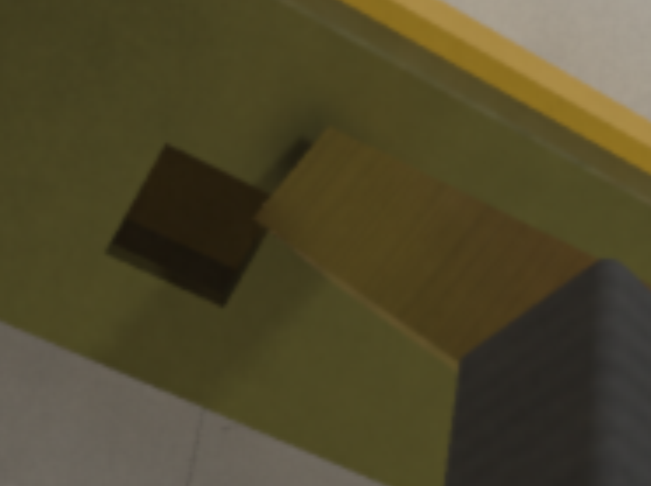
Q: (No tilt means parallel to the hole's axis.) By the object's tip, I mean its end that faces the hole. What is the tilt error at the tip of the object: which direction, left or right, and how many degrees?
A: Left, 14.9°

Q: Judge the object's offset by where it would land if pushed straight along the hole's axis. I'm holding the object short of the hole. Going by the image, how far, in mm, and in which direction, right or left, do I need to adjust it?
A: 14.1 mm, left

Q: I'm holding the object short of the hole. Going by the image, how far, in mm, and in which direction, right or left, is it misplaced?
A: 14.1 mm, right

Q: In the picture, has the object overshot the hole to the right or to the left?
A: It has overshot to the right.

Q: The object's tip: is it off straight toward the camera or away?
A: Away, by 4.9°.

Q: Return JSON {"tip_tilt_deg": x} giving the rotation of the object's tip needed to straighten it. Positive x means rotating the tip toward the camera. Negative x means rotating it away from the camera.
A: {"tip_tilt_deg": 4.9}

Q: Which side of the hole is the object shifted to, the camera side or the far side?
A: The camera side, 1.3 mm.

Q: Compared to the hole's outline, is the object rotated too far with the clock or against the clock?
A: with

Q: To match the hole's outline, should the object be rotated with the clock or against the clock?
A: against

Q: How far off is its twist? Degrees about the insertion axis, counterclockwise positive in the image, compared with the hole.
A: -13.8
